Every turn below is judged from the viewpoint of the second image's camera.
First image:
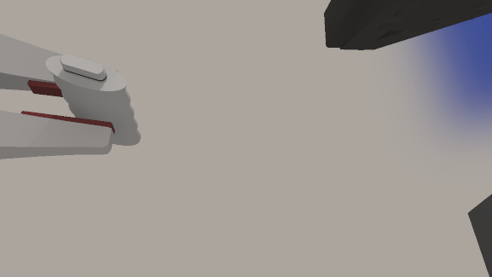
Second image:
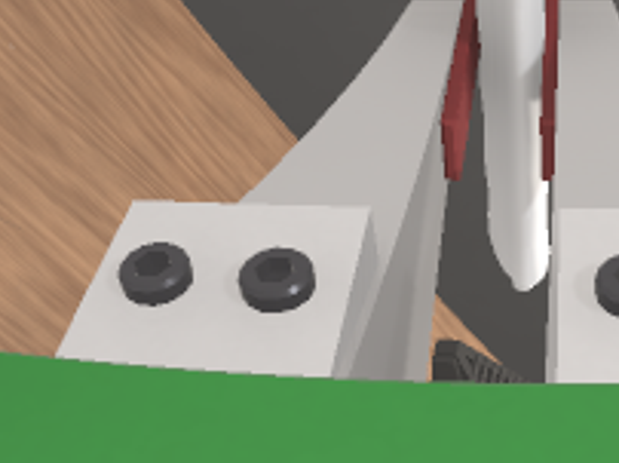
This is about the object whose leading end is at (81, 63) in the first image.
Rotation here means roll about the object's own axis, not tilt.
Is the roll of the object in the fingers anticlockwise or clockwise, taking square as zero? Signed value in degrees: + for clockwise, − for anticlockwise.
-10

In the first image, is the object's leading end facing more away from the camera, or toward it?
Toward

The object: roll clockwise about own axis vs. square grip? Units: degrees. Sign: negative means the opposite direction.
-10
